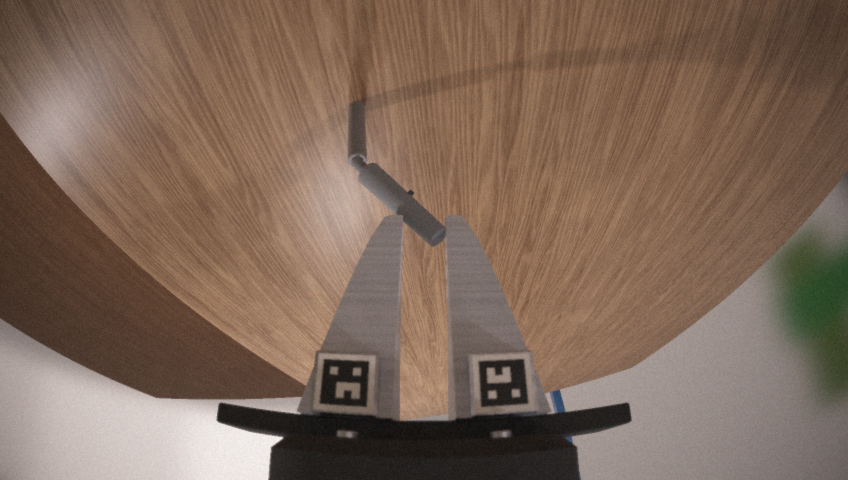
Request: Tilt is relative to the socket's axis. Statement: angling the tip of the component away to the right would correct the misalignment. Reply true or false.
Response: true
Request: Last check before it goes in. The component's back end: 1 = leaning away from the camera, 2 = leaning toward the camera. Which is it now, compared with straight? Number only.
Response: 2
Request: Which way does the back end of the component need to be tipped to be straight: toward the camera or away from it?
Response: The back end needs to be tipped away from the camera.
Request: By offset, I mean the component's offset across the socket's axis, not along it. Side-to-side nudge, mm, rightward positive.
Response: 0.9 mm
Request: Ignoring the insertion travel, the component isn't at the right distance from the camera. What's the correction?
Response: Move it farther from the camera.
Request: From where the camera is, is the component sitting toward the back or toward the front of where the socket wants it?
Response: front
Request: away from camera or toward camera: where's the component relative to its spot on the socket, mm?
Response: toward camera, 2.1 mm
